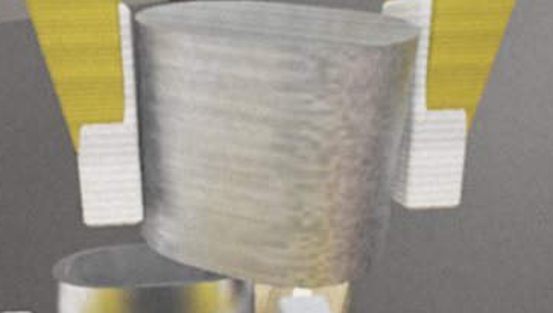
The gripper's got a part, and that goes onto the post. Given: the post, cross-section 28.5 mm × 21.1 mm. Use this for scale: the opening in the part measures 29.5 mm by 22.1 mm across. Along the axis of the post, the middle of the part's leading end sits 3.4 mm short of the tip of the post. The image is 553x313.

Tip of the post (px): (154, 262)
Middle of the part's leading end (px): (260, 234)
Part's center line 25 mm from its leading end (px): (273, 51)
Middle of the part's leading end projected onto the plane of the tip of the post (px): (260, 257)
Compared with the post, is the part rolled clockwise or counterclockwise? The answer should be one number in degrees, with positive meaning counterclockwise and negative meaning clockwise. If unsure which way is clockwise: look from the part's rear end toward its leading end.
-31.8
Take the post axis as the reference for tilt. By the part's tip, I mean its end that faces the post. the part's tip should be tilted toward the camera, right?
yes
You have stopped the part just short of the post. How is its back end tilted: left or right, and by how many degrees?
Right, 2.8°
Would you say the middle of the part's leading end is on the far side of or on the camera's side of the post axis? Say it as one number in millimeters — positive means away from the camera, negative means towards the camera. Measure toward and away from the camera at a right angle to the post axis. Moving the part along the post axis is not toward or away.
1
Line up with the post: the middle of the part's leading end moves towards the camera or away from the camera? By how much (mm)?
Towards, 1 mm
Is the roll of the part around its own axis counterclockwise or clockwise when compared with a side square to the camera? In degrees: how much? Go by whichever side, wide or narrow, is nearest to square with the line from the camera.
Clockwise, 21.1 deg
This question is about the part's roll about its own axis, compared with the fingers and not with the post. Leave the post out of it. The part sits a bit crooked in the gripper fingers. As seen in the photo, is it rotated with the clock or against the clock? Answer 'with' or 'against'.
with
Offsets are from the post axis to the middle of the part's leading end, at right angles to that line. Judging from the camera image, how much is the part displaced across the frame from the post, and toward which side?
15 mm toward the right
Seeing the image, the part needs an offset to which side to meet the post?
The left
